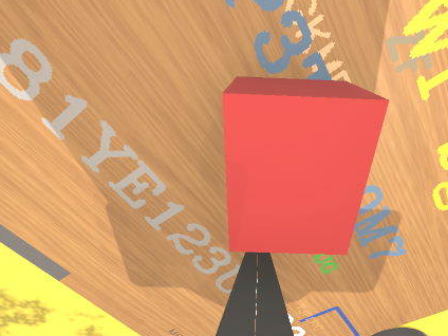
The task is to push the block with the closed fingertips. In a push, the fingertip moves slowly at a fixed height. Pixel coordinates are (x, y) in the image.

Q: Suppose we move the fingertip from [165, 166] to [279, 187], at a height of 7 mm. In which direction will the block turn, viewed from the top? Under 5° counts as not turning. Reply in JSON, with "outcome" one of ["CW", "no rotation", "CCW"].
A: {"outcome": "CCW"}

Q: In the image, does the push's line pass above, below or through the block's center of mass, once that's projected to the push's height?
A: Below it

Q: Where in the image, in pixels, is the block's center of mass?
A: [290, 162]

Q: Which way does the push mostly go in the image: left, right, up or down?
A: right
